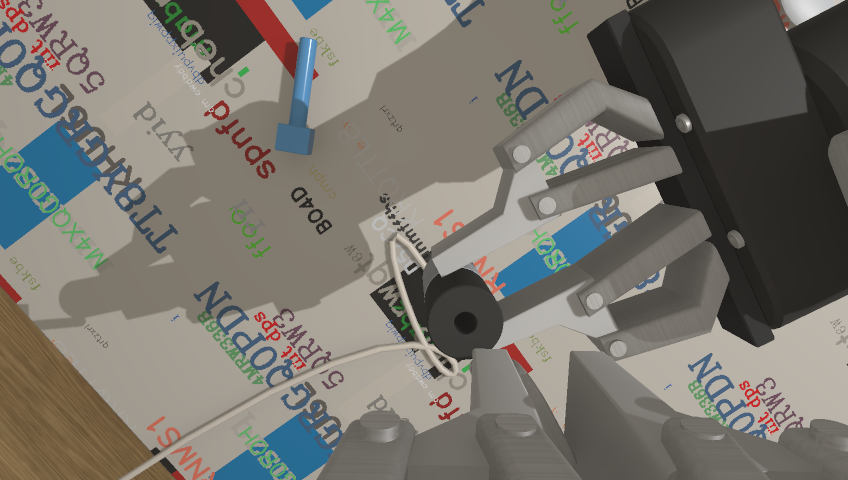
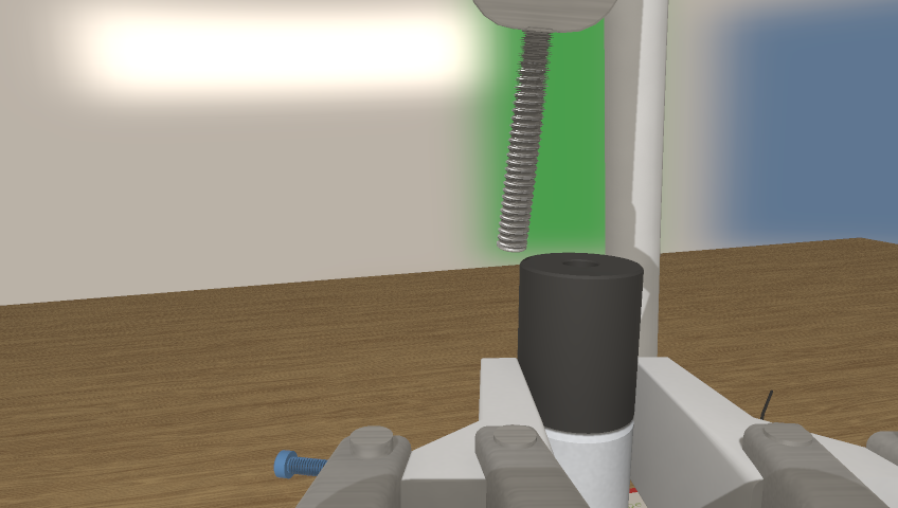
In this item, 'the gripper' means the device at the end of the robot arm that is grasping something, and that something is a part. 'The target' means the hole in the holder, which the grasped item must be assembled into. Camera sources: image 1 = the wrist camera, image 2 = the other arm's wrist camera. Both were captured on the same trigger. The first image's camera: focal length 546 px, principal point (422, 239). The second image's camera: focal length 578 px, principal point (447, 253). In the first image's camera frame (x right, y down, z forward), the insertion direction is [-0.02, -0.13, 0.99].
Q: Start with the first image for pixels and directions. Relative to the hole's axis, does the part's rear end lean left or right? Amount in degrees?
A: 10° right

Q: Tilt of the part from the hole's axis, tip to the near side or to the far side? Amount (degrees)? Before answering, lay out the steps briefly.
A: Tip at (478, 367)
30 mm back along its center line: (517, 400)
If it were straight, that would be at (497, 424)
The difference has a component of 14.7 px to the near side
At about 4.98 px/mm, that's 14.7 / 4.98 = 3.0 mm
Its rear end leans asin(3.0 / 30) = 6° that way, so its tip points to the far side
Answer: 6° to the far side

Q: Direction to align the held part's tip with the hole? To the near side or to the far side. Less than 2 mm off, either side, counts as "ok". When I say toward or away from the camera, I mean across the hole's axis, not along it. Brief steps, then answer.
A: The first image: tip at (478, 367), hole at (465, 323)
The second image: tip at (511, 247), hole at (580, 263)
Let g be the gap along the axis, d the offset away from the first image's camera, and s the offset to the right in the first image
s ≈ -0.4 mm
In the first image it looks 11.0 mm out along the axis: 0.29 g + 0.96 d = 11.0
In the second image it looks 2.0 mm out along the axis: 0.98 g - 0.02 d - 0.2 s = 2.0
Solving: g = 2.2 mm, d = 10.8 mm
Answer: near side
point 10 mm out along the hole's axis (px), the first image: (469, 335)
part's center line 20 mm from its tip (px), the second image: (527, 120)
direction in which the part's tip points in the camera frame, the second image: [-0.07, 0.93, 0.36]
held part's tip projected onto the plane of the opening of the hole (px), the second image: (511, 260)
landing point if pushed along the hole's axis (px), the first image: (477, 363)

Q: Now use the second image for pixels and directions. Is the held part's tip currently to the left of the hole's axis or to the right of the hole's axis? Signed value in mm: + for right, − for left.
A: -10.9

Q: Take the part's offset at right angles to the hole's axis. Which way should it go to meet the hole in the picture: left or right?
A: Right
